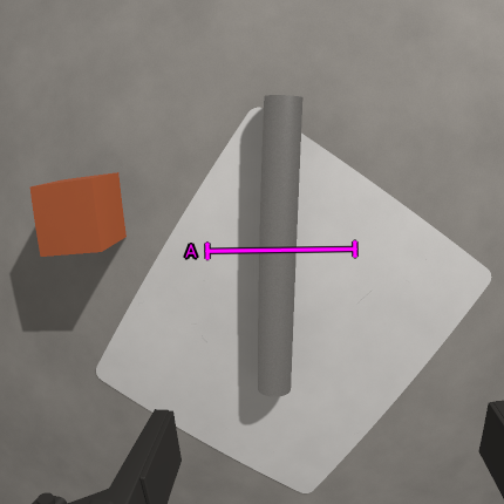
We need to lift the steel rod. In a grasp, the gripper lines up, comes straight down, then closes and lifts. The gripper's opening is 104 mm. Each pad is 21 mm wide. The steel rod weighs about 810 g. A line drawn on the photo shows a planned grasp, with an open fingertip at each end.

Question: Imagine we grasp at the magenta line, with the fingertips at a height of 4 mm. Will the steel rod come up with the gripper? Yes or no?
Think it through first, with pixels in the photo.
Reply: Open fingertips: (207, 251) and (355, 249)
Way in: clear.
The fingers overlap it by 21 mm from their tips.
Width at the pads: 26 mm
Once gripped, the pads press on it head-on.
Weight: about 810 g
Center of mass: (277, 253), 0 mm horizontally from the middle of where it's gripped
The pads can hold that.
Answer: Yes
